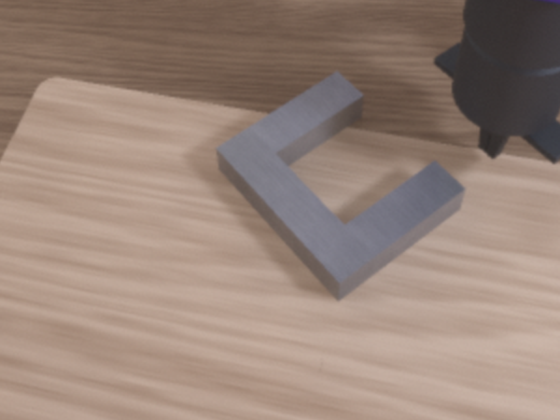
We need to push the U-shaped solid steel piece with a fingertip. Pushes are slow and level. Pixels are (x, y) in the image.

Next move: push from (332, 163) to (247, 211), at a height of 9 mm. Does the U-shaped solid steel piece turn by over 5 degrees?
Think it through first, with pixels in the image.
In the image, it goes mostly left.
The center of mass is at (326, 186).
The push's line passes above the center of mass.
Pushing left, above the center of mass, turns it counterclockwise.
Answer: Yes
